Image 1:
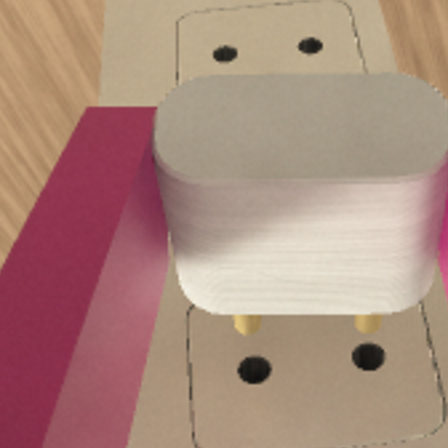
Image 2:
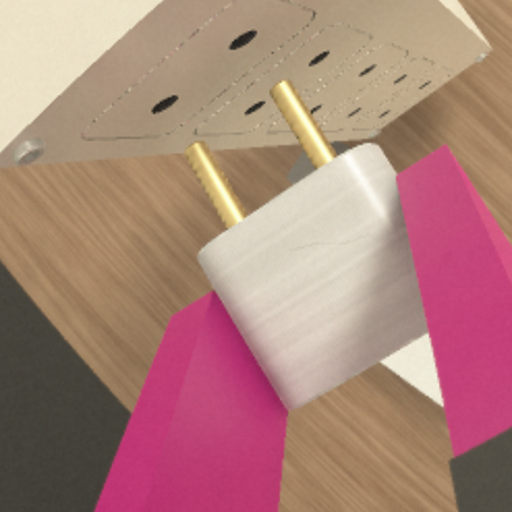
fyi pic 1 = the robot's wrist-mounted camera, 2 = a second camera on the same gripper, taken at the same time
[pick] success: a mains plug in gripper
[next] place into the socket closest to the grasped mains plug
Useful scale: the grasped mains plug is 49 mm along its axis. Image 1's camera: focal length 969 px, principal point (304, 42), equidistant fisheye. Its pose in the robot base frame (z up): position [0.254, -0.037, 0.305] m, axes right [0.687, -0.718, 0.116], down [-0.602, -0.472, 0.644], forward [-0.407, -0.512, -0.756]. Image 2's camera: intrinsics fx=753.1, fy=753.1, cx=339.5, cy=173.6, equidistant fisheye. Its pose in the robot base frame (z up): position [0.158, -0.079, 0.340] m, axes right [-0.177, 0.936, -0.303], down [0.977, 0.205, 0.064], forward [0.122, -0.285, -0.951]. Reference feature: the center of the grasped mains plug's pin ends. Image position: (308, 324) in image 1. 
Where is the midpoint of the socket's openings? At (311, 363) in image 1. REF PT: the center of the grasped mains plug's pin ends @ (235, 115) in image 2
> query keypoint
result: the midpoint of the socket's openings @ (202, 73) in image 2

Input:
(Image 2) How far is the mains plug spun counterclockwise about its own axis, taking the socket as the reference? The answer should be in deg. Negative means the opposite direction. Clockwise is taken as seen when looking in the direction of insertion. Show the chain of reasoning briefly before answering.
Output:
Across its tip, its midline runs from (184, 152) to (288, 78)
Matched to the socket, that would run from (188, 152) to (285, 77)
So it's rolled about 7° clockwise
Final answer: -7
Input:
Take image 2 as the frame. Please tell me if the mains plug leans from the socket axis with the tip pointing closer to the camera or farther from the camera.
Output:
farther
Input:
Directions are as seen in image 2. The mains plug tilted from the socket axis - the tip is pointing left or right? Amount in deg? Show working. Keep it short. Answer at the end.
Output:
Tip at (235, 115)
30 mm back along its center line: (323, 262)
If it were straight, that would be at (327, 260)
The difference has a component of 4.6 px left
At about 5.91 px/mm, that's 4.6 / 5.91 = 0.8 mm
Its tail end leans asin(0.8 / 30) = 2° that way, so its tip points right
Final answer: 2° right
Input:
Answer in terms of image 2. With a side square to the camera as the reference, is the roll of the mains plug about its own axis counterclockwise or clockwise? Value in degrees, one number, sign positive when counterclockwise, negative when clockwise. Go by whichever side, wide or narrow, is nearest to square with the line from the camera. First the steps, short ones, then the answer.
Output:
Across its tip, its midline runs from (184, 152) to (288, 78)
Square to the camera, that would run from (178, 149) to (291, 82)
So it's rolled about 15° counterclockwise
Final answer: +15
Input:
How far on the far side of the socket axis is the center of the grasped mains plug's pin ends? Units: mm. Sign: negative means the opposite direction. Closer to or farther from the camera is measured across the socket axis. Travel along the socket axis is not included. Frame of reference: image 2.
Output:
+1.7
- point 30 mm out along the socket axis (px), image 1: (306, 256)
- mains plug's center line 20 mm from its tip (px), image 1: (306, 255)
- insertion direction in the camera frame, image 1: [0.03, 0.76, 0.65]
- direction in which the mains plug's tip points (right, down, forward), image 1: [0.02, 0.72, 0.69]
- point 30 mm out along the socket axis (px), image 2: (293, 216)
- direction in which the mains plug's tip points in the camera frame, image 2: [-0.52, -0.84, 0.17]
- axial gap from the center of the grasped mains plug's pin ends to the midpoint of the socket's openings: 9.4 mm
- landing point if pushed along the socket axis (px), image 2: (208, 73)
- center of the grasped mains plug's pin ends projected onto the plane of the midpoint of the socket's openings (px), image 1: (309, 354)
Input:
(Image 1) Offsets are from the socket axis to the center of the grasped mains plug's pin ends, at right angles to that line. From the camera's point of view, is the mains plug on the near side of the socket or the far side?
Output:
The far side.
